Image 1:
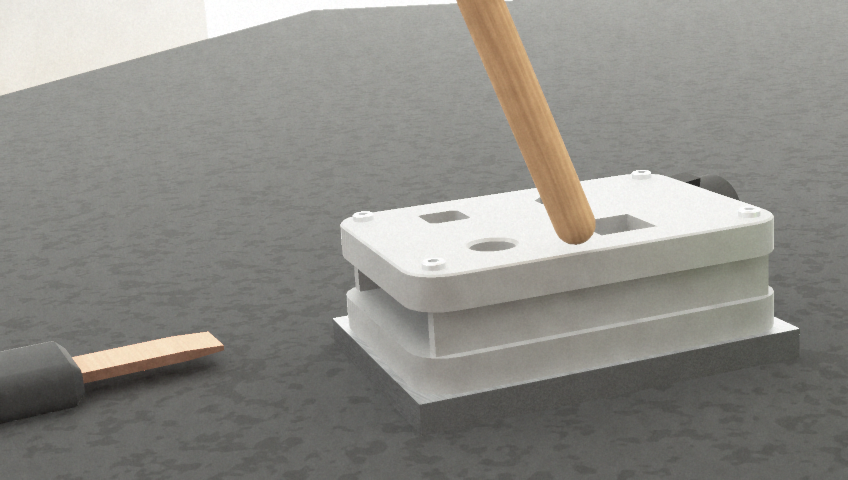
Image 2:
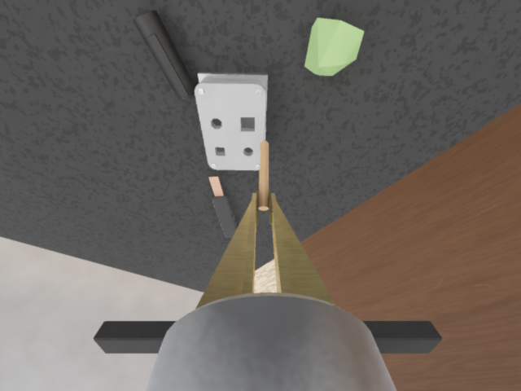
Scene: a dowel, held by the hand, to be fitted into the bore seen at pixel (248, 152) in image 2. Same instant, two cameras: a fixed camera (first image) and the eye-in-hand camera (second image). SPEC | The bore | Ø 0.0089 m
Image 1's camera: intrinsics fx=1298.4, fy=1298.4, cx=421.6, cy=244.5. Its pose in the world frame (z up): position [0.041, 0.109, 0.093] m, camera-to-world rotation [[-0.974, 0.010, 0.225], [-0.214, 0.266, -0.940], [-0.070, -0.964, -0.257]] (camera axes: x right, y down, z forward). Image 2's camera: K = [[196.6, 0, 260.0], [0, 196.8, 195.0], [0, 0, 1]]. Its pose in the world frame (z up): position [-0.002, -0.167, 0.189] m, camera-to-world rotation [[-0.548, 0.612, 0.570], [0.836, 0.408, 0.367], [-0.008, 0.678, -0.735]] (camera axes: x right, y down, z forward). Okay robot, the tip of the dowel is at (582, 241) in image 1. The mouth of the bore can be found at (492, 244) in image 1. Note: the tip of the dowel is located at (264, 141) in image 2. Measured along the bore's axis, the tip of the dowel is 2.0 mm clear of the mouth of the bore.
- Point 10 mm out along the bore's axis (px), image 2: (247, 158)
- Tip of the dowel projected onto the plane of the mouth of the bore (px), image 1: (582, 252)
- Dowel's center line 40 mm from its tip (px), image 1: (498, 43)
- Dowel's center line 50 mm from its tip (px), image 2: (263, 192)
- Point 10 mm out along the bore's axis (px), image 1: (489, 192)

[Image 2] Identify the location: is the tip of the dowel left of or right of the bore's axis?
Right

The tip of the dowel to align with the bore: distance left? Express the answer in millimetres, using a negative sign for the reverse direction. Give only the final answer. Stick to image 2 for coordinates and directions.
14.0
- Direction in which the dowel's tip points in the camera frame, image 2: [0.02, -0.89, 0.45]

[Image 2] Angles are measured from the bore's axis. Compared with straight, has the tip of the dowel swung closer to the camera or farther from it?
closer

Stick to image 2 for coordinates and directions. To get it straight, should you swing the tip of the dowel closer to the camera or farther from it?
farther

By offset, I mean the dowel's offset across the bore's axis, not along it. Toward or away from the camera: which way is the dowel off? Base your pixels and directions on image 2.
Toward the camera

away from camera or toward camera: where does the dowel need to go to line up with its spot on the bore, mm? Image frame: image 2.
away from camera, 12.3 mm
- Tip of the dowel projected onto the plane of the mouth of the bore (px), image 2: (264, 140)
